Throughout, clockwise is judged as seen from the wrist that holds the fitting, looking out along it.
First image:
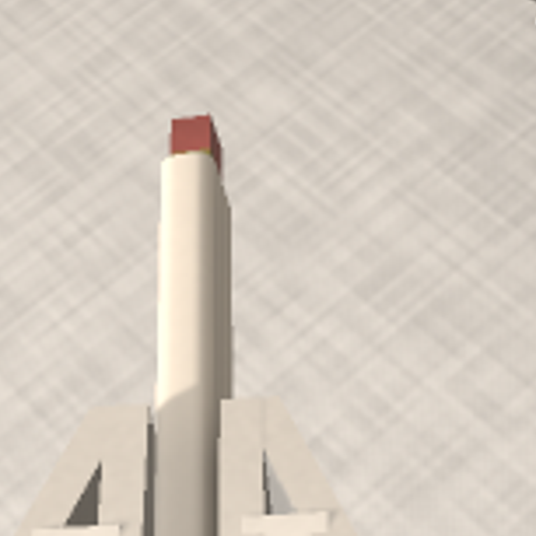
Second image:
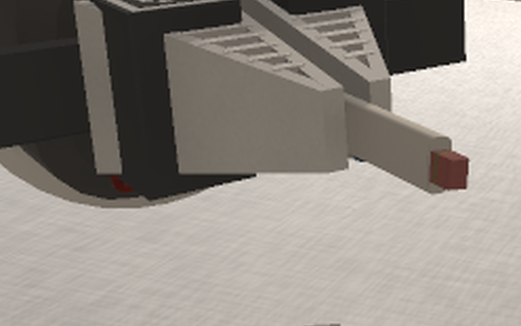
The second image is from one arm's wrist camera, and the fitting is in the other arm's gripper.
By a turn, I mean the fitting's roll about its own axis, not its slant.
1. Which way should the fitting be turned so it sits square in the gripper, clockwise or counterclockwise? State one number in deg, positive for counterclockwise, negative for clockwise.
-7.1

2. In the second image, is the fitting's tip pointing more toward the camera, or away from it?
Toward
